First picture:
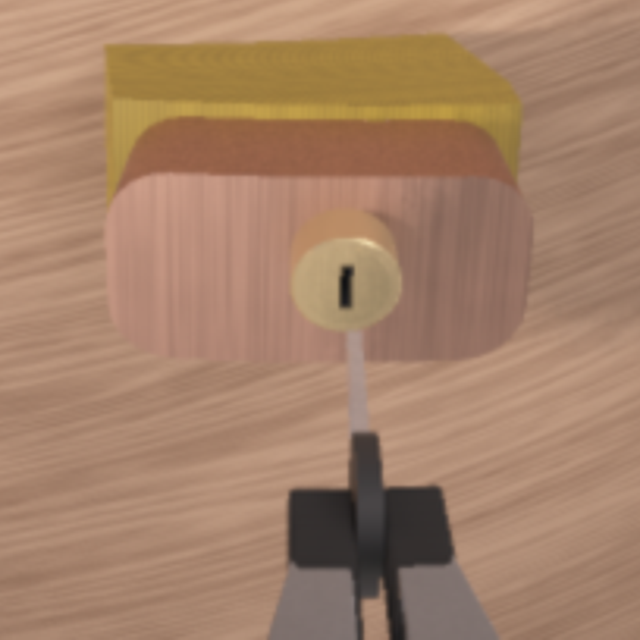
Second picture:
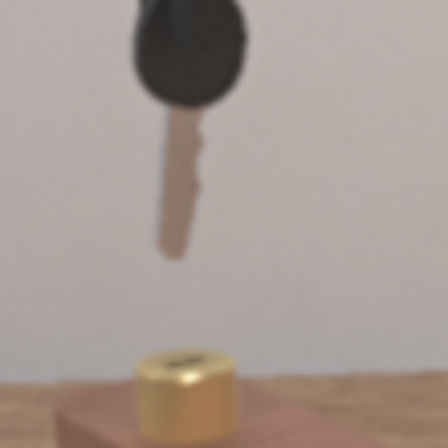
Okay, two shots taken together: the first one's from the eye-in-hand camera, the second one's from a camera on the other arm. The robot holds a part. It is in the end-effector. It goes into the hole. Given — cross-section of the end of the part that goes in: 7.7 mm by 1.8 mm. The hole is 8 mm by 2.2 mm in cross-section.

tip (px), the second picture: (174, 259)
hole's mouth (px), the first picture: (346, 286)
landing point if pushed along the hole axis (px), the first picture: (346, 280)
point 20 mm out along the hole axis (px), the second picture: (179, 246)
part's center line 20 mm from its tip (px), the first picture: (359, 433)
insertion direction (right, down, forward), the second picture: [0.04, 0.92, 0.38]
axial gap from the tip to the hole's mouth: 18 mm
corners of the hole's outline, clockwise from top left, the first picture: (340, 264), (354, 264), (352, 308), (338, 308)
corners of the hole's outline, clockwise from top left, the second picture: (161, 365), (202, 357), (208, 359), (168, 368)
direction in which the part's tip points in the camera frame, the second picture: [-0.08, 0.95, 0.31]
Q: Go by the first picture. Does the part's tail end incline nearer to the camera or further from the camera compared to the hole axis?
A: further
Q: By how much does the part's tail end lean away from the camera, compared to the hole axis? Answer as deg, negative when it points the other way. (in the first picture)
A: +8
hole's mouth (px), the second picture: (185, 362)
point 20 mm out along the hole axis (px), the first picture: (352, 352)
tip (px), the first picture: (352, 338)
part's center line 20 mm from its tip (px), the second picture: (183, 137)
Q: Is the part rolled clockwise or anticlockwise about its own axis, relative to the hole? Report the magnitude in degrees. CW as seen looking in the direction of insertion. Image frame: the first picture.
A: 0 degrees
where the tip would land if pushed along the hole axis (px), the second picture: (179, 363)
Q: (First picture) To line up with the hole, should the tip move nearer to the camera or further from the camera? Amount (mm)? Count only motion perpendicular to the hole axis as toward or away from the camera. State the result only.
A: 1 mm further
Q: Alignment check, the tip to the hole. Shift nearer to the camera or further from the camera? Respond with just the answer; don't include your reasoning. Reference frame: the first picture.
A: further
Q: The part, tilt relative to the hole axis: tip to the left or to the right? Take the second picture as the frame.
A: left
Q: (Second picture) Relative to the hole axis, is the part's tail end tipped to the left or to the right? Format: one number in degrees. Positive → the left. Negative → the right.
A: -7
